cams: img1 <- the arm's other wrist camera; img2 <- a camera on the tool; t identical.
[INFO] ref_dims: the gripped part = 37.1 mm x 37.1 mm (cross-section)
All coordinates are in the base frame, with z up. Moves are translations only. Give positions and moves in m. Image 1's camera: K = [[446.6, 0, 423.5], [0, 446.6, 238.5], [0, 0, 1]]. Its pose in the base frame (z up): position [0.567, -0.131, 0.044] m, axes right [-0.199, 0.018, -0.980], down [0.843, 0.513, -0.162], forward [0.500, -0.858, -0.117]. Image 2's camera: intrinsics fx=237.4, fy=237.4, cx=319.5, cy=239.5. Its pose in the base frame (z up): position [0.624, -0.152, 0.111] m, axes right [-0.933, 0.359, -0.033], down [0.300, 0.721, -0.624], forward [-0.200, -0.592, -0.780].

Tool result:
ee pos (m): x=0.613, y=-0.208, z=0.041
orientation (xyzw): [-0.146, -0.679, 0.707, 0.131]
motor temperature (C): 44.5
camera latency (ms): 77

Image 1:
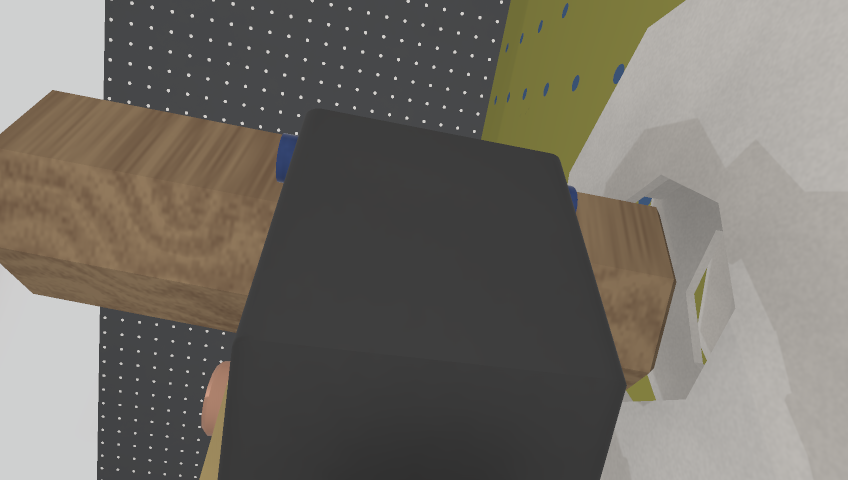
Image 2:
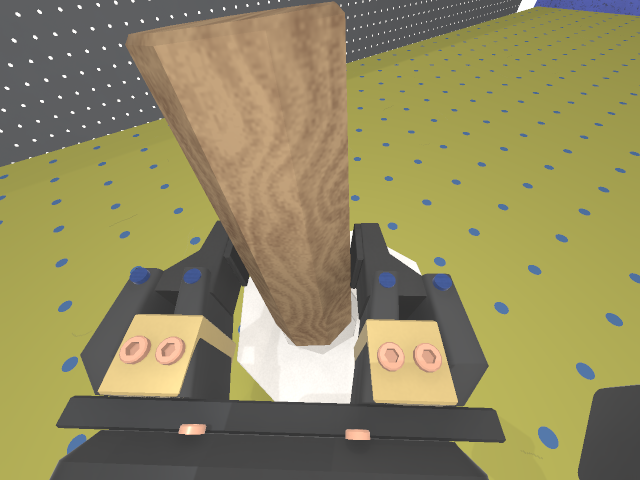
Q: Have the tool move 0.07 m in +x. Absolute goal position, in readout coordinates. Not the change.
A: x=0.683, y=-0.208, z=0.041
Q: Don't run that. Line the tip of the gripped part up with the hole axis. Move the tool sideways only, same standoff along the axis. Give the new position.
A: x=0.611, y=-0.210, z=0.041
